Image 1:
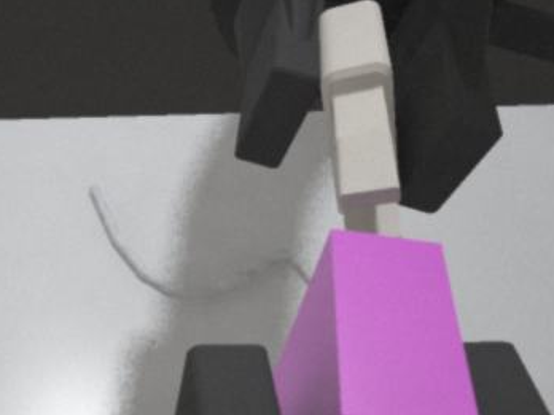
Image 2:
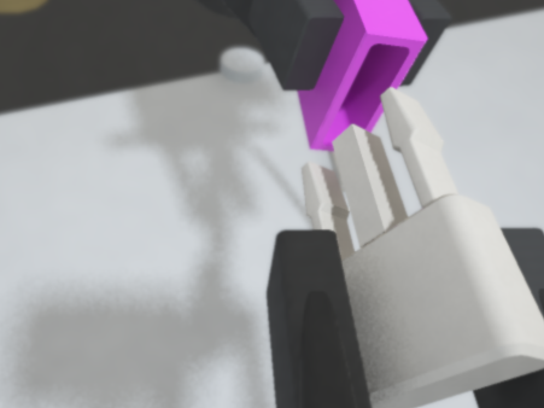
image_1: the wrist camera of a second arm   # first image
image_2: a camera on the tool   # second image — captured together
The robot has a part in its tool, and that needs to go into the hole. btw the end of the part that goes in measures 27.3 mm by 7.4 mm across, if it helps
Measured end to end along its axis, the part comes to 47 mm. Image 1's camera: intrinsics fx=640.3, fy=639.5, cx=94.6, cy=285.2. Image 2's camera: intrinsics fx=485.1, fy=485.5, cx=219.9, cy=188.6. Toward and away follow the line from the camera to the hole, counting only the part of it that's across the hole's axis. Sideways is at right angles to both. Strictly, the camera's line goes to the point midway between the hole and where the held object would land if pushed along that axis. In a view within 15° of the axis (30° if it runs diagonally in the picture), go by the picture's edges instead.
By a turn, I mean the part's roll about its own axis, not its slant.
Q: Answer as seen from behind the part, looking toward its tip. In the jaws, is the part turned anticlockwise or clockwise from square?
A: Clockwise
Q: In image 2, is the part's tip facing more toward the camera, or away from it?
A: Away
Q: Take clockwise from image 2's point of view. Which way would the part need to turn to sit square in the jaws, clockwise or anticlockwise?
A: Anticlockwise
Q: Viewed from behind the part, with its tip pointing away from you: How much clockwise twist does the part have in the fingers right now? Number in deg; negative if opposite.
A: +31
